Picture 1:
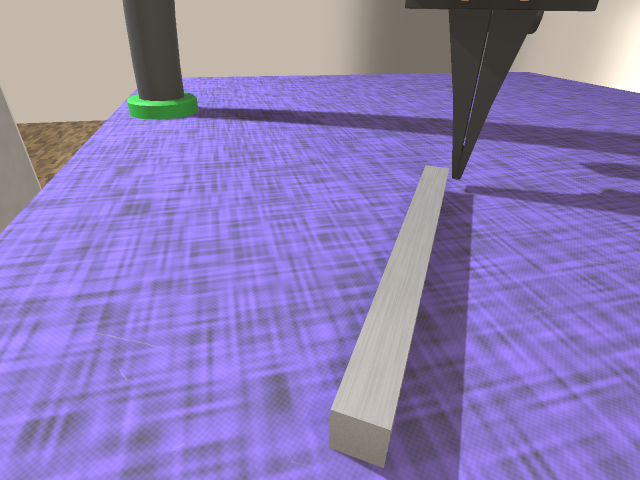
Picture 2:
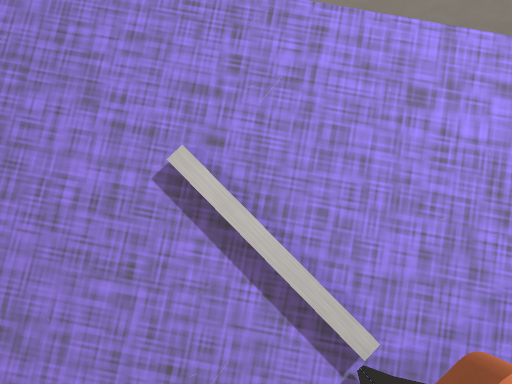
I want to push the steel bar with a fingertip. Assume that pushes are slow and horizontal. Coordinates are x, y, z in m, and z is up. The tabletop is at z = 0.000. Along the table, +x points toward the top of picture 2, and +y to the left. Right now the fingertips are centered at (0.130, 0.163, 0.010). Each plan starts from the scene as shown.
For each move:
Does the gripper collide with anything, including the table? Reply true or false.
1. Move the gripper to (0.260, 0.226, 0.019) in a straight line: true
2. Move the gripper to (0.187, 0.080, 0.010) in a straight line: false
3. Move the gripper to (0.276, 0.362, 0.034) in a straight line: false
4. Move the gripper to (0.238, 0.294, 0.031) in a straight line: false
